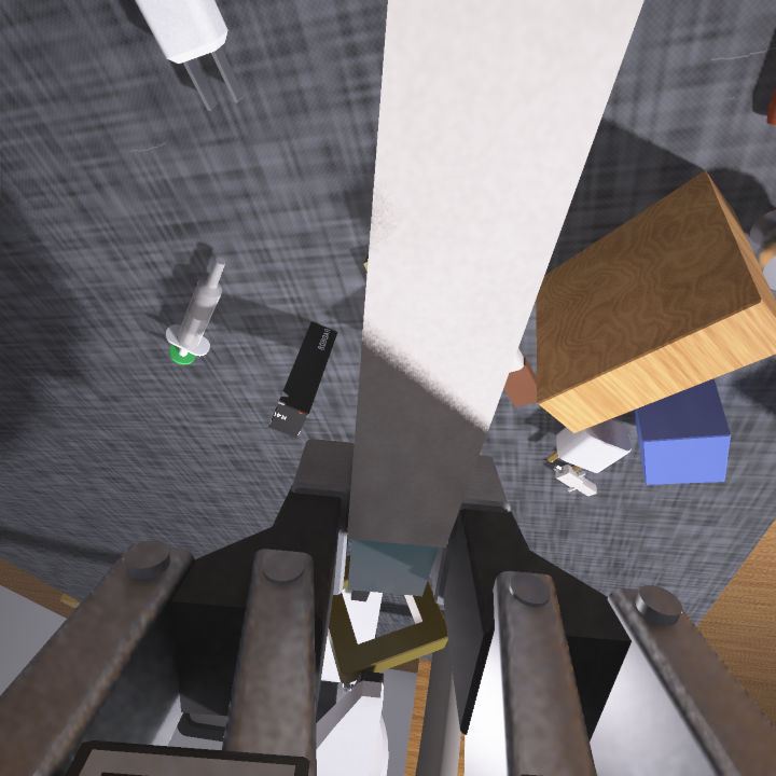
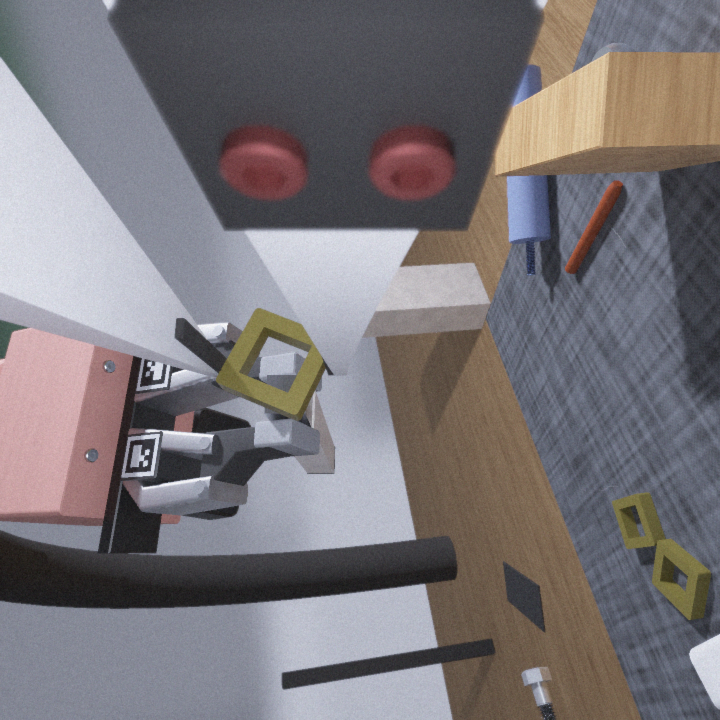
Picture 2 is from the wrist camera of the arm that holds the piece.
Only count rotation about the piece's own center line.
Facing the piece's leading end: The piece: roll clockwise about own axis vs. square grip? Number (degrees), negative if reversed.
-23
